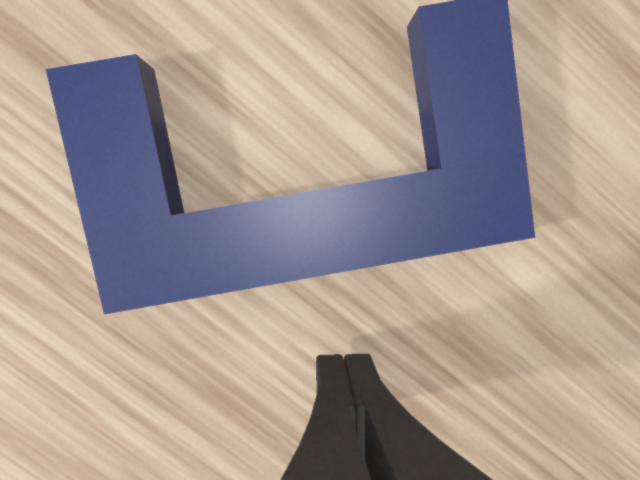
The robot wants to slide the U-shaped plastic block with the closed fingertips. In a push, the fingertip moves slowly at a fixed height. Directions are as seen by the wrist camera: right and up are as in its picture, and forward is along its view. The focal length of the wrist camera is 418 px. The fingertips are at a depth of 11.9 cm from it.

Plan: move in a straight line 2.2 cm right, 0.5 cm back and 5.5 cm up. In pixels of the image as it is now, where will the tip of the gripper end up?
(426, 190)

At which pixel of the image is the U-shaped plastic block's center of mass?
(305, 185)

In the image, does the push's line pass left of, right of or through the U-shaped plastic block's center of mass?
Right of it

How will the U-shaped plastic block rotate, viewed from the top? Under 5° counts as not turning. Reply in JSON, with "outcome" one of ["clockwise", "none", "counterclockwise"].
{"outcome": "counterclockwise"}

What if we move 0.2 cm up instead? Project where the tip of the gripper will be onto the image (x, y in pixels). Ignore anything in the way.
(343, 380)

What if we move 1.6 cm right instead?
(398, 386)
